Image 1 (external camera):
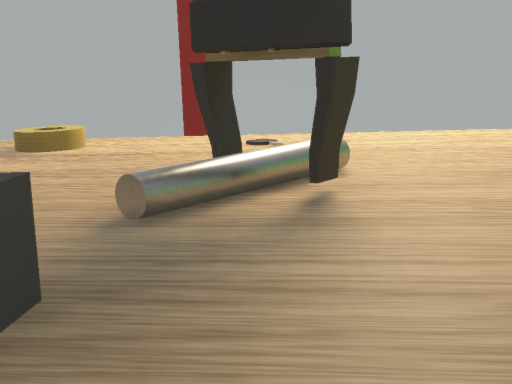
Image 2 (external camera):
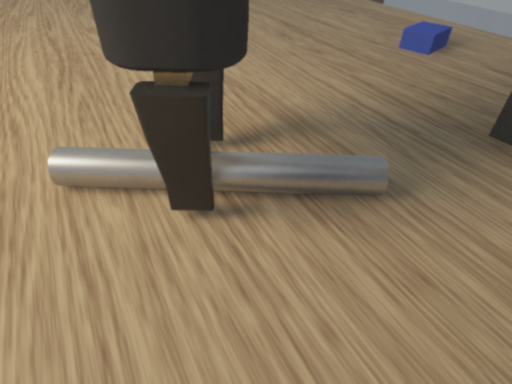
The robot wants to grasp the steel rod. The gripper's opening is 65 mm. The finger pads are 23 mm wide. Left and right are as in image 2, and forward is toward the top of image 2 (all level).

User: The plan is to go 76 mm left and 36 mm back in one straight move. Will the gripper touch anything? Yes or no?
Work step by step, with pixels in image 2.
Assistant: Path of the gripper's tip: [200, 168] to [48, 204]
Height above the table: 7 mm to 7 mm
After 67 mm, a finger hits the steel rod at [86, 156].
Answer: Yes
